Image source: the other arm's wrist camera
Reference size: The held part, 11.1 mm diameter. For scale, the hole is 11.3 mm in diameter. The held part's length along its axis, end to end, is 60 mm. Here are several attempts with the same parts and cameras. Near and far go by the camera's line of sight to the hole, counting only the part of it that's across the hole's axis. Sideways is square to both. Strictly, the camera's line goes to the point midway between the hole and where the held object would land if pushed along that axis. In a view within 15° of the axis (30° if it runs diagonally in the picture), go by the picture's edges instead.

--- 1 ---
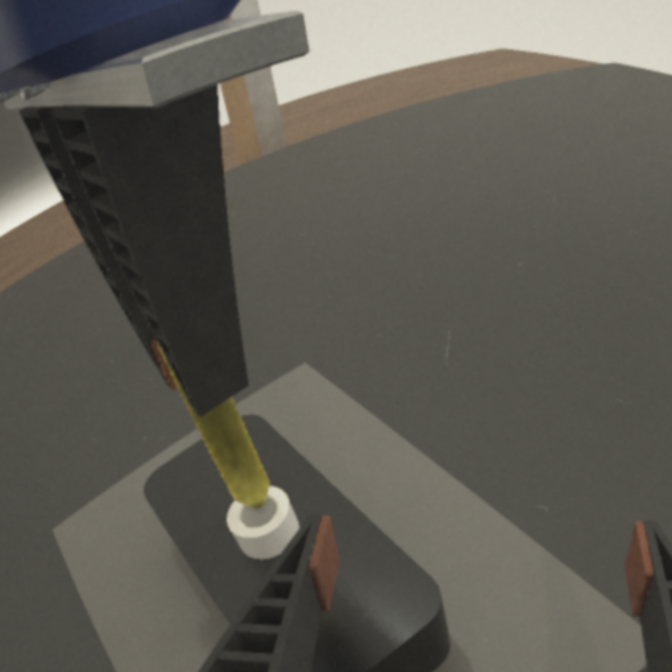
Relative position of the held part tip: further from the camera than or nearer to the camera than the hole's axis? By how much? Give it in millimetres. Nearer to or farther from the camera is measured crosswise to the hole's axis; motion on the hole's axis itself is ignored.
2.2 mm further
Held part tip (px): (258, 504)
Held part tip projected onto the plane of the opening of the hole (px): (258, 504)

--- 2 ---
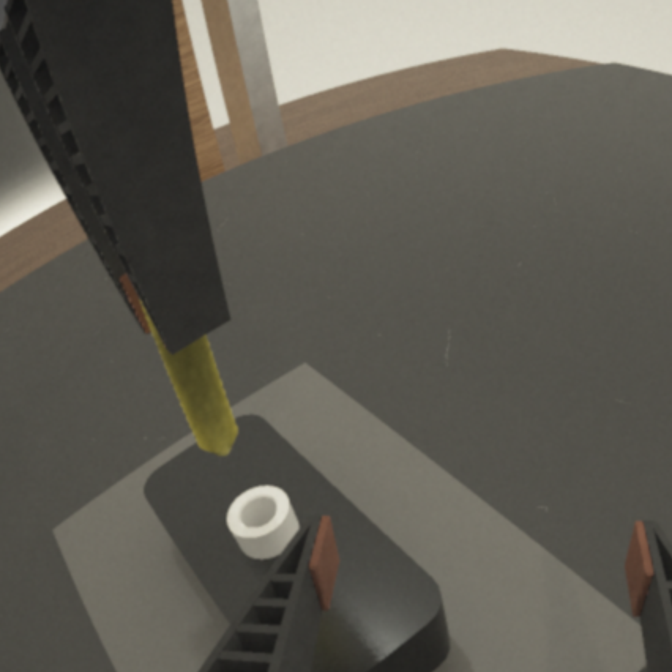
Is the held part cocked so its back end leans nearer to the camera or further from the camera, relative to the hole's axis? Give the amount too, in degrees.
9° nearer
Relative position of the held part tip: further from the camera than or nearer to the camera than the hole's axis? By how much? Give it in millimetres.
4.6 mm further
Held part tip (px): (223, 450)
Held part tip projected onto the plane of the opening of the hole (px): (248, 503)

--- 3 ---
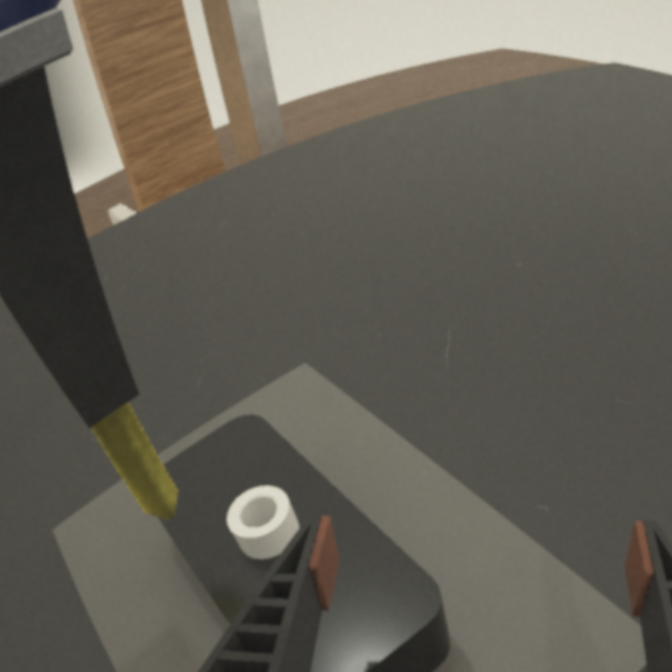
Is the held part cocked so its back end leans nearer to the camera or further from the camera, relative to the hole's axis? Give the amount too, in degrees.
0°
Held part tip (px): (169, 514)
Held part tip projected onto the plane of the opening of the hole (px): (182, 535)

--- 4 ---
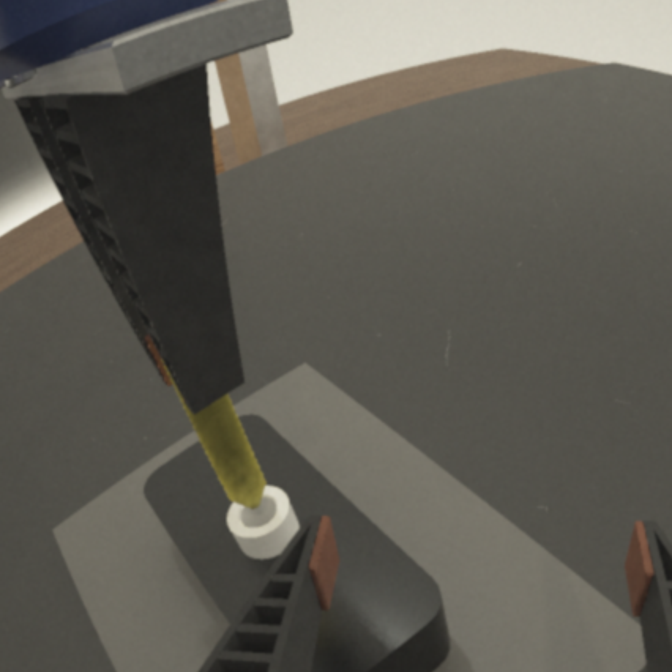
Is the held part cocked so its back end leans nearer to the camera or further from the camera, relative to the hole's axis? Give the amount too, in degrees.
0°
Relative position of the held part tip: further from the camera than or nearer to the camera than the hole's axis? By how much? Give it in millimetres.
0.0 mm
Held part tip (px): (254, 503)
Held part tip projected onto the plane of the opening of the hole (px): (257, 511)

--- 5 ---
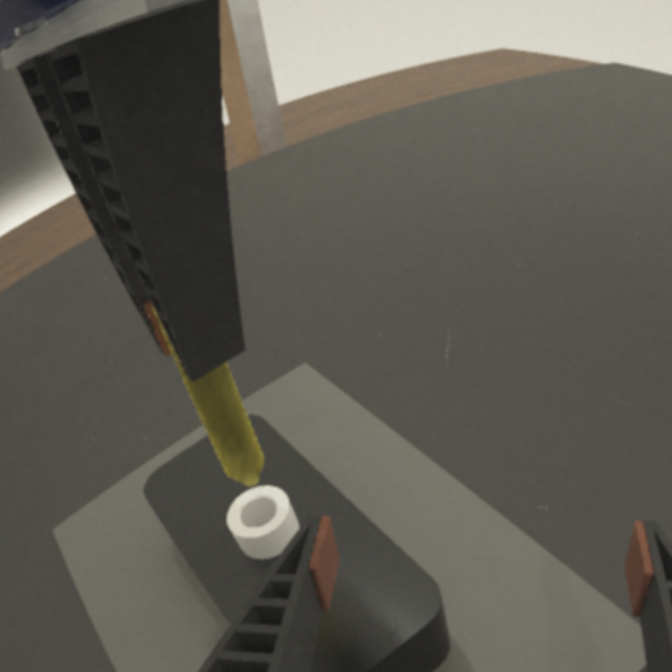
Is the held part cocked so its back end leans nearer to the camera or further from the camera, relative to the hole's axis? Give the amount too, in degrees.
0°
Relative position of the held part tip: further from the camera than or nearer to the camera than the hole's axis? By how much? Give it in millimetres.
1.0 mm further
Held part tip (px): (252, 481)
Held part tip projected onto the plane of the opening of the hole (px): (263, 505)

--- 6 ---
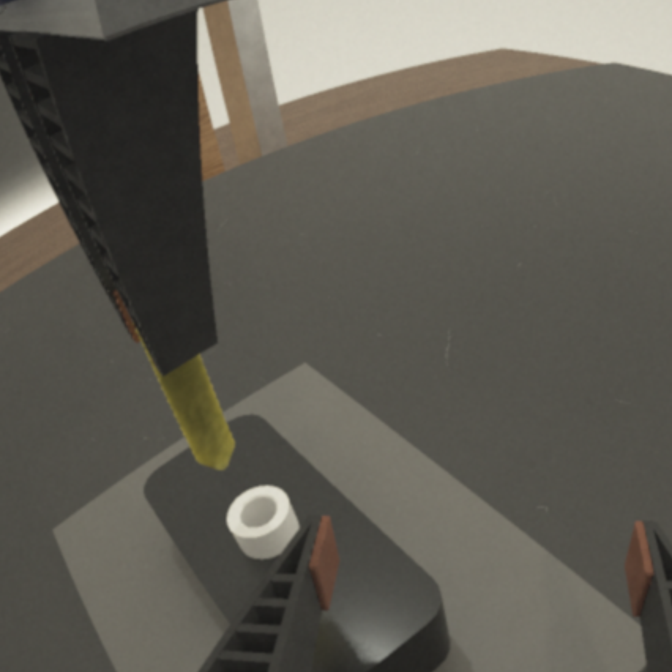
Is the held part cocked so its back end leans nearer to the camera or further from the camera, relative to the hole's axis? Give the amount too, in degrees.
7° nearer
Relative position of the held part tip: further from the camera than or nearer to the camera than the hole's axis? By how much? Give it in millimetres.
4.3 mm further
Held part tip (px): (221, 464)
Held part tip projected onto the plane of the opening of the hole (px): (242, 507)

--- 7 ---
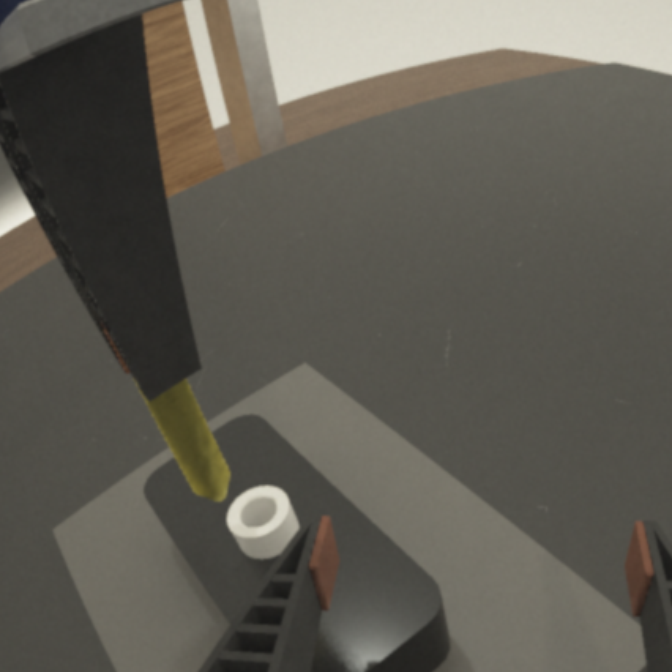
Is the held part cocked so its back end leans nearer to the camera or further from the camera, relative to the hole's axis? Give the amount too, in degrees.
0°
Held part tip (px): (219, 496)
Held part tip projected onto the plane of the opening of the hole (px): (233, 521)

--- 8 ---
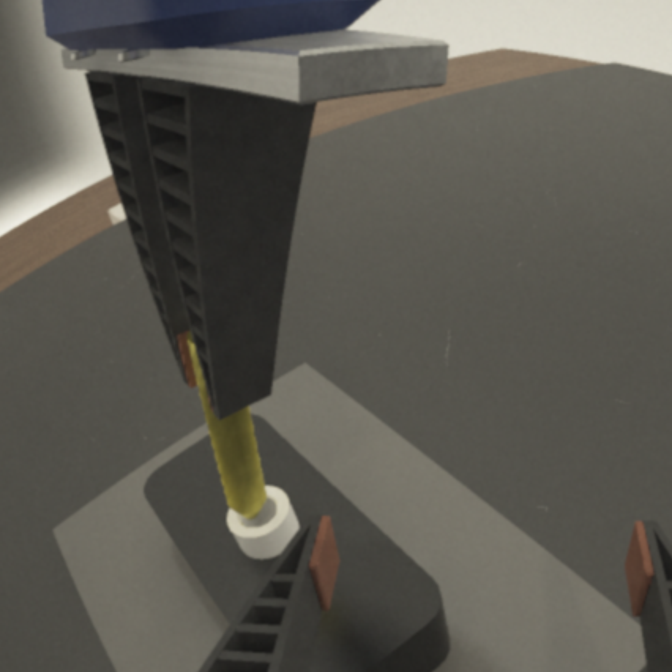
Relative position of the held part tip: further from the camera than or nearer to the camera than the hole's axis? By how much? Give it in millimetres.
0.5 mm nearer
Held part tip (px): (251, 514)
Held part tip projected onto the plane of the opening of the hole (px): (251, 515)
